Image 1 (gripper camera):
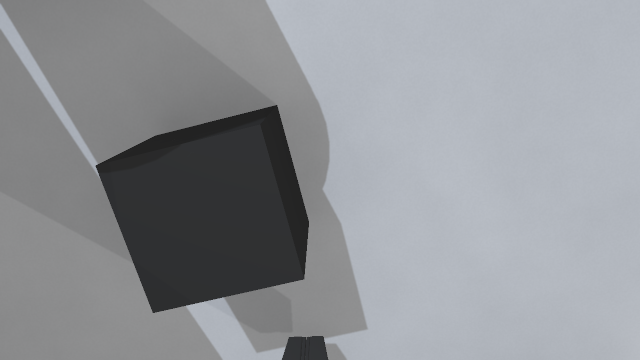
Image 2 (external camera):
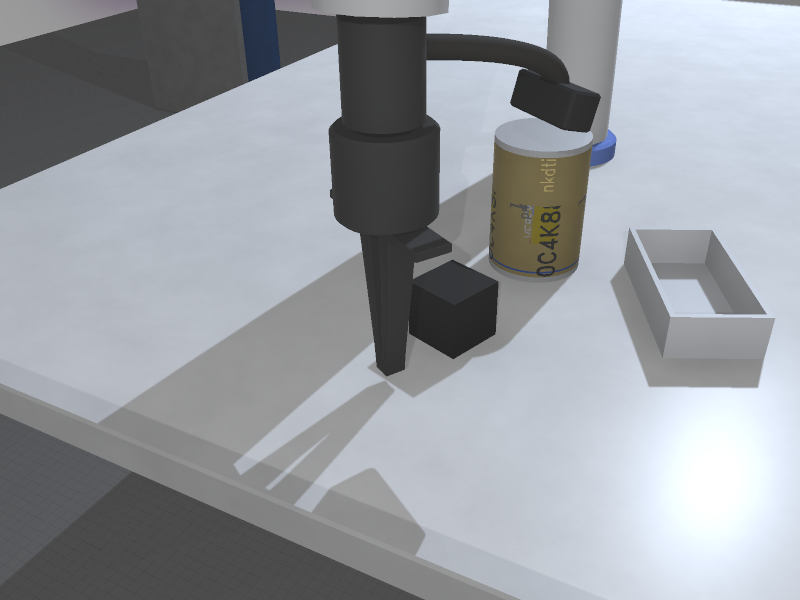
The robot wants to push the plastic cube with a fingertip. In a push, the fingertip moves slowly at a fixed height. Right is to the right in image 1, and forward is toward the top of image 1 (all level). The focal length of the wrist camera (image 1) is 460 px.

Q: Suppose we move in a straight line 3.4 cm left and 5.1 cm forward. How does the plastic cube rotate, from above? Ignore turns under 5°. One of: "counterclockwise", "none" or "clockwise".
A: clockwise
